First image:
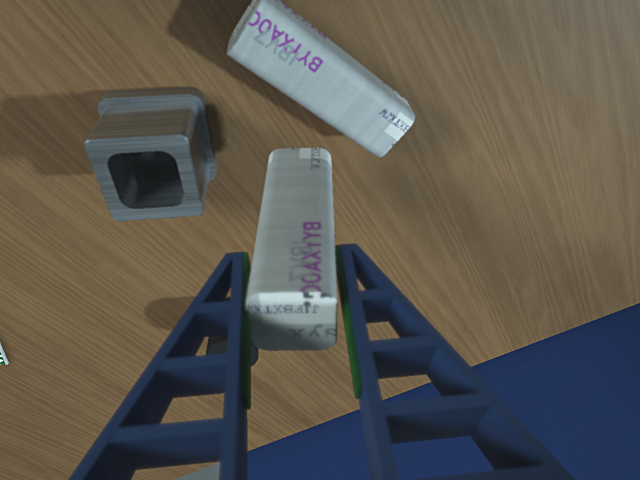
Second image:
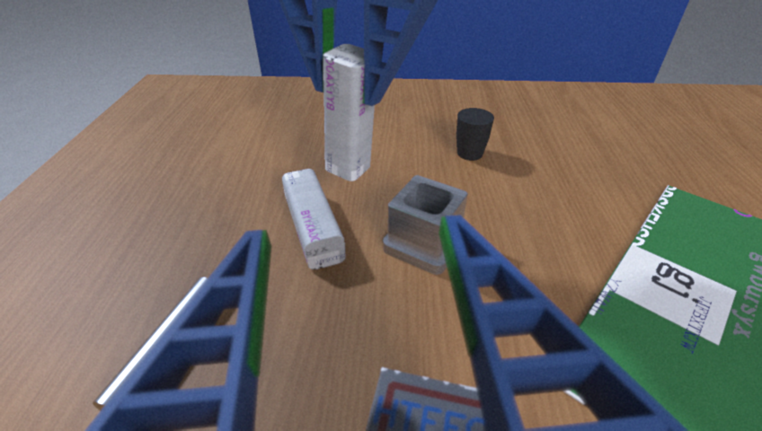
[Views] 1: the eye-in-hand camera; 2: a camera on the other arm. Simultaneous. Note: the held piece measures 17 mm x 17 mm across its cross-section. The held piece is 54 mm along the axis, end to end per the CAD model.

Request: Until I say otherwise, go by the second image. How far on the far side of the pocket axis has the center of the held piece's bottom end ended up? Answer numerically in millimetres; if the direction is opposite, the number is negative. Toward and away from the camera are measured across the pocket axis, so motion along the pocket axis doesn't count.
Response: 22

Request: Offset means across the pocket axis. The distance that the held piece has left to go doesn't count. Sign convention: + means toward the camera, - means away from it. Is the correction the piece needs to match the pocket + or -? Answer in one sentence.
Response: The correction is +.

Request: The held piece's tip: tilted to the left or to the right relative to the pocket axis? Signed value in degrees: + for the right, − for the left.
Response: -4

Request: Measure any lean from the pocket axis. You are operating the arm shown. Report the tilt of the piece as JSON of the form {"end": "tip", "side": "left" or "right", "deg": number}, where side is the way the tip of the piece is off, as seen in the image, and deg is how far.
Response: {"end": "tip", "side": "left", "deg": 4}

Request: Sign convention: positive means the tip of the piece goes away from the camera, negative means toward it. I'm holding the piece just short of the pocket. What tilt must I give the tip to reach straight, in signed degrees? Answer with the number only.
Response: -3

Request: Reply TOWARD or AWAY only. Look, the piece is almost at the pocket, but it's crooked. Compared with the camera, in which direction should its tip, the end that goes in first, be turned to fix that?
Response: TOWARD

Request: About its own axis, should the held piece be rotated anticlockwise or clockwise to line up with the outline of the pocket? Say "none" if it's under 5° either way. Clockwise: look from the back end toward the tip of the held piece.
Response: none

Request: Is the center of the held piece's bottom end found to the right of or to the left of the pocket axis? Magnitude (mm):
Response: Left, 36 mm

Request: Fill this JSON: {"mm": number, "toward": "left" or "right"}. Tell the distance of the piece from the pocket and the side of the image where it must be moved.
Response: {"mm": 36, "toward": "right"}
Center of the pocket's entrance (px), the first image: [147, 181]
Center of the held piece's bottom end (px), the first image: [300, 174]
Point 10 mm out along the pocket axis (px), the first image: [140, 202]
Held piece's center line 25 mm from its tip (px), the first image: [297, 230]
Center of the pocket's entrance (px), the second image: [428, 198]
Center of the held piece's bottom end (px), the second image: [347, 167]
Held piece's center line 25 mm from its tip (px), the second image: [349, 120]
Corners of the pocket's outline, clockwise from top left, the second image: [419, 181], [456, 193], [438, 217], [399, 202]
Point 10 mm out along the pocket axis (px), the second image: [430, 179]
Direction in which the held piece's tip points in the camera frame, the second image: [-0.08, 0.72, 0.69]
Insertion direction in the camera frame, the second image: [0.00, 0.76, 0.65]
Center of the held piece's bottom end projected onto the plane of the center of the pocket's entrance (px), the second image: [348, 168]
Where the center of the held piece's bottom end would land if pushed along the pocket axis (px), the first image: [300, 173]
